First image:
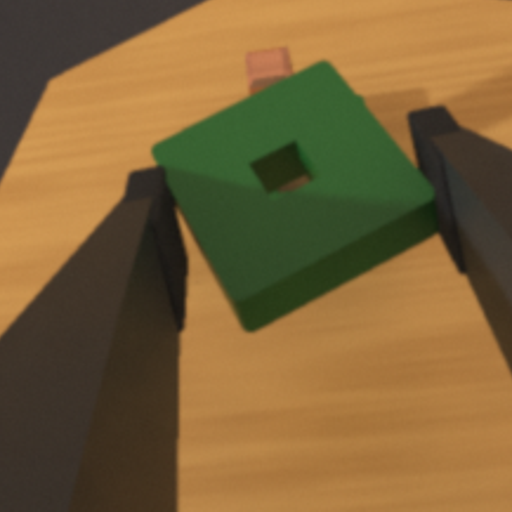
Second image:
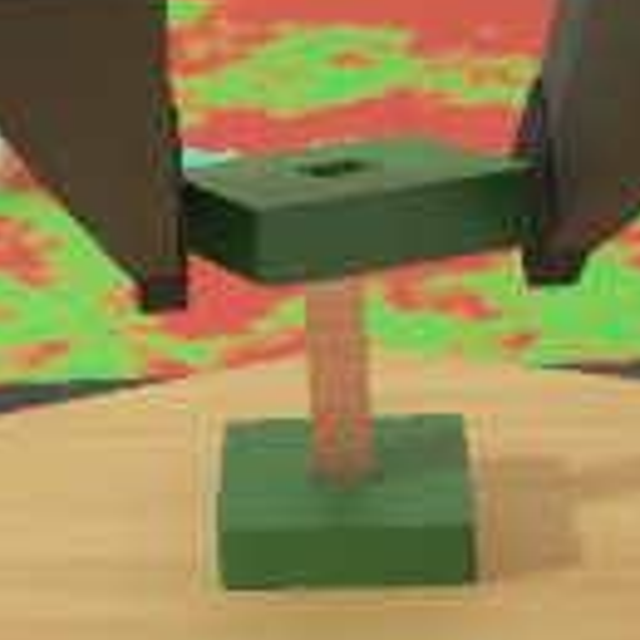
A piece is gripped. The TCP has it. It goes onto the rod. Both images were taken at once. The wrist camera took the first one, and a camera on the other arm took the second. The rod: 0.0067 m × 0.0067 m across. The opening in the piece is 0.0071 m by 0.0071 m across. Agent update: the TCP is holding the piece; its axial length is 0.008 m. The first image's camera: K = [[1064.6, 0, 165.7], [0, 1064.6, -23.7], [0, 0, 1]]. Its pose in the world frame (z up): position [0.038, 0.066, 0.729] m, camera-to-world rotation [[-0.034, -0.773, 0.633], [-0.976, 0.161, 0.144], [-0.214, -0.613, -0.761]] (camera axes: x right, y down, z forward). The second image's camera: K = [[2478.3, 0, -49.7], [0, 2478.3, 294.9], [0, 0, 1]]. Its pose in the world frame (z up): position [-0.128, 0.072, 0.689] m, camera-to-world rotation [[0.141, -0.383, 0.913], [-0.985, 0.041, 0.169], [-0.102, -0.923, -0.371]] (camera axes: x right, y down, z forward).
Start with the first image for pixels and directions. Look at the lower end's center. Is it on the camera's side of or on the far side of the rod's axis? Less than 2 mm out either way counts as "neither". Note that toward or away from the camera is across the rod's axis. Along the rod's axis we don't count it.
camera's side
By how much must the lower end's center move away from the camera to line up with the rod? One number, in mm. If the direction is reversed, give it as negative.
25.1
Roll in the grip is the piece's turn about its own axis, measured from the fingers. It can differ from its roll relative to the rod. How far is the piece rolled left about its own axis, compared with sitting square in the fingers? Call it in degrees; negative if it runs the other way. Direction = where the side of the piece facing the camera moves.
-18
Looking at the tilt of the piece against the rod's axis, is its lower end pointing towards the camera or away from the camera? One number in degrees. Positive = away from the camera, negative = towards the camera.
-10
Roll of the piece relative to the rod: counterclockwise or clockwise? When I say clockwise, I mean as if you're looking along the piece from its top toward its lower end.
counterclockwise
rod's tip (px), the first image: (267, 63)
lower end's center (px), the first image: (294, 204)
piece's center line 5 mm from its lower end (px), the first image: (288, 182)
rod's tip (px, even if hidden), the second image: (330, 185)
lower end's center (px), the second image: (346, 244)
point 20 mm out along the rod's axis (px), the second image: (321, 8)
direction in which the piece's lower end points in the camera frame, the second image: [0.11, 0.97, 0.21]
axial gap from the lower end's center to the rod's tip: 2.9 mm
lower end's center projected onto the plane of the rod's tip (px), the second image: (347, 271)
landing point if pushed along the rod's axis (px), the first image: (297, 214)
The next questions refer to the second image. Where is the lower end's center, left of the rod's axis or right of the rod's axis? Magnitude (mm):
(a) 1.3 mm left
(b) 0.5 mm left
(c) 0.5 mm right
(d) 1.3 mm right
d
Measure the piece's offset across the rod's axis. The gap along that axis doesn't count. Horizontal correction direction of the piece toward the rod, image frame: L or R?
L
